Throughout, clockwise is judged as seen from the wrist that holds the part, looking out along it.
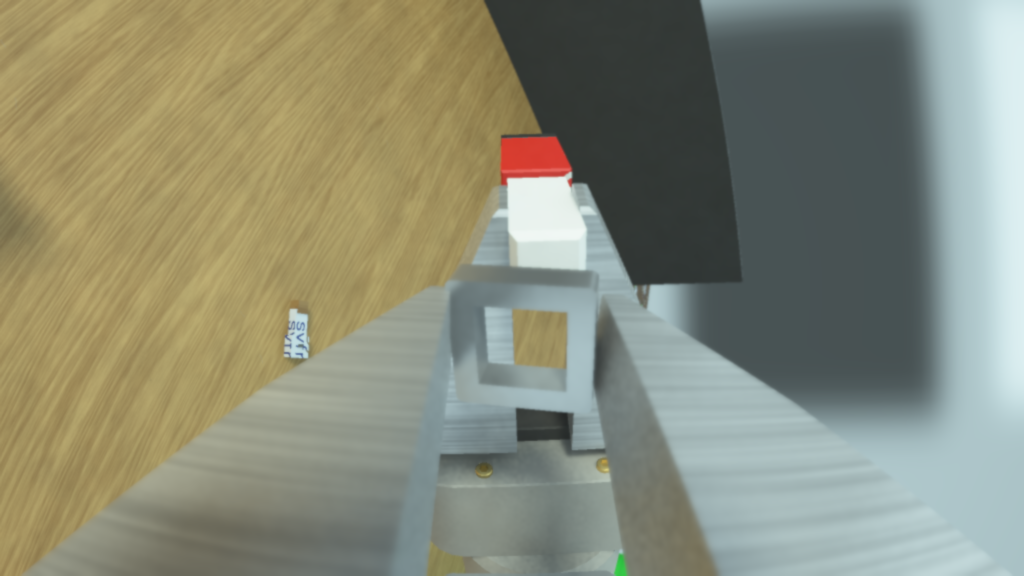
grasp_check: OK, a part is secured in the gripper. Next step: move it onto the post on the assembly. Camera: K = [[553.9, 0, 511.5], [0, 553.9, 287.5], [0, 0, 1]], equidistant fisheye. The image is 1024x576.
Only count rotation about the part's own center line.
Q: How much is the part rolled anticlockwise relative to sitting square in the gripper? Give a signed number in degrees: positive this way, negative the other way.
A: 6
